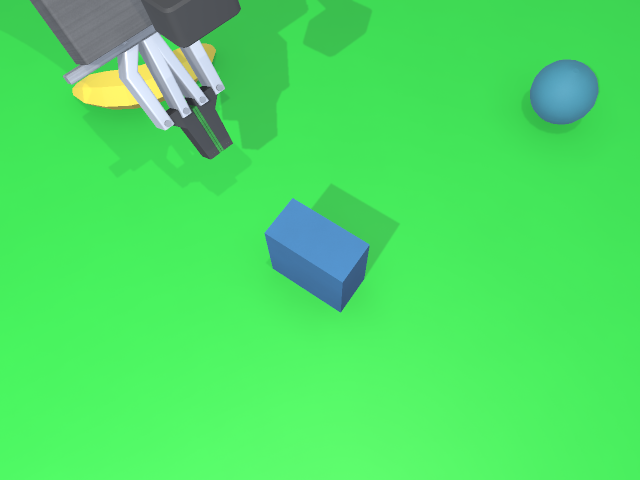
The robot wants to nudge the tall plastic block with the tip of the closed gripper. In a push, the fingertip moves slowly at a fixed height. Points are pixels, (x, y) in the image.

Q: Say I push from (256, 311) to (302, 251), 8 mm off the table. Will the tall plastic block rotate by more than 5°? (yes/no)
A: yes

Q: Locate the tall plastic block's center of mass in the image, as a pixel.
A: (317, 257)
